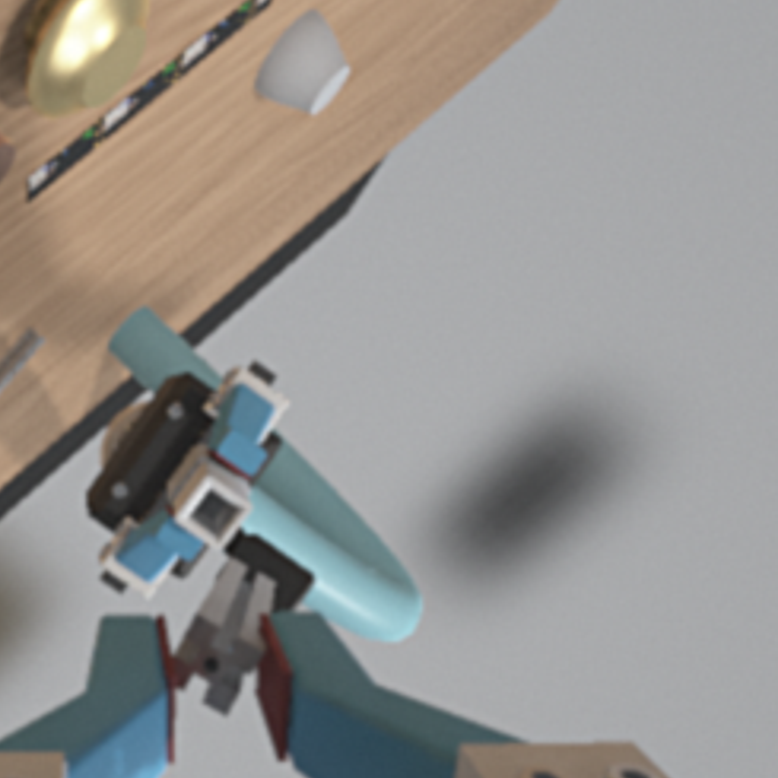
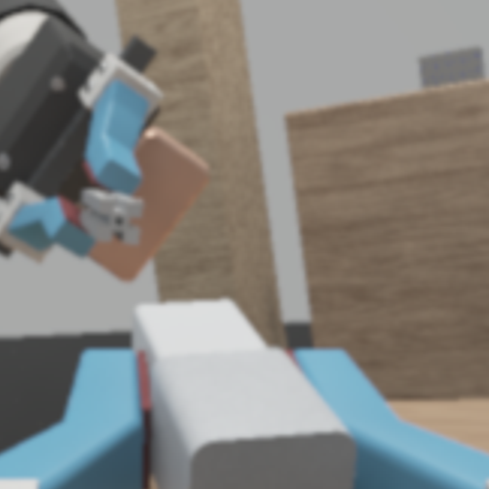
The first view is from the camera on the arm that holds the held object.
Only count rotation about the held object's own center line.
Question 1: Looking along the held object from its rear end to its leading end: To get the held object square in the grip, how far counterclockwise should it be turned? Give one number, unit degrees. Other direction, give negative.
29
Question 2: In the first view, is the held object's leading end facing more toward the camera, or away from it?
away
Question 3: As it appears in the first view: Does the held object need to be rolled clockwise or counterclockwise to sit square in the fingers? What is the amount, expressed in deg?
counterclockwise, 29°
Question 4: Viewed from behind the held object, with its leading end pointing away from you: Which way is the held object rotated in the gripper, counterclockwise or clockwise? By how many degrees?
clockwise, 29°
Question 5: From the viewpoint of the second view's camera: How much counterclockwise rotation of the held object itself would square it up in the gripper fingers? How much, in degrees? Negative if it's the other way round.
-29
